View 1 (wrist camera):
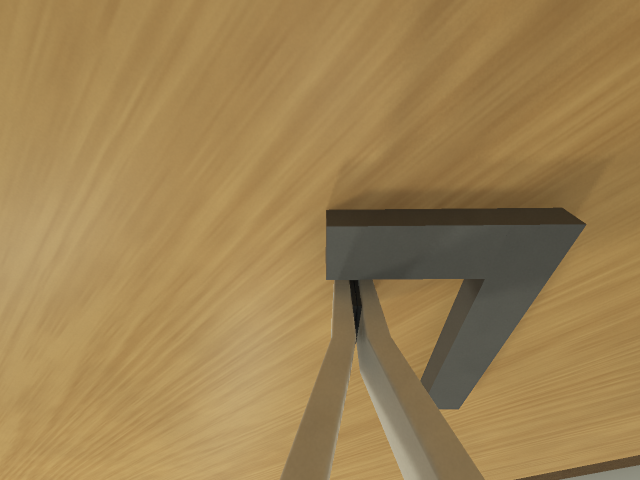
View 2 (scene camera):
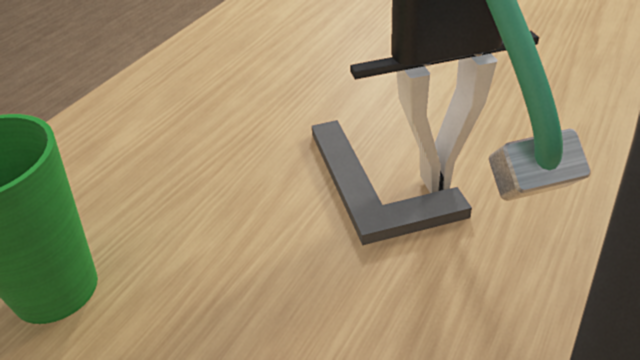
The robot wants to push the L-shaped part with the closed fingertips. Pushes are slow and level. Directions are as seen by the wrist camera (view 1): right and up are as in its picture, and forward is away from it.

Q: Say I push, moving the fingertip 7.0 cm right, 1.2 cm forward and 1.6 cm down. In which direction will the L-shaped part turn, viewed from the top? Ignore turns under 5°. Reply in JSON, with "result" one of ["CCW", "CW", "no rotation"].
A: {"result": "no rotation"}

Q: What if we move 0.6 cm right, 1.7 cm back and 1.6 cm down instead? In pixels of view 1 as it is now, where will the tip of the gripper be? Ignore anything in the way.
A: (373, 351)
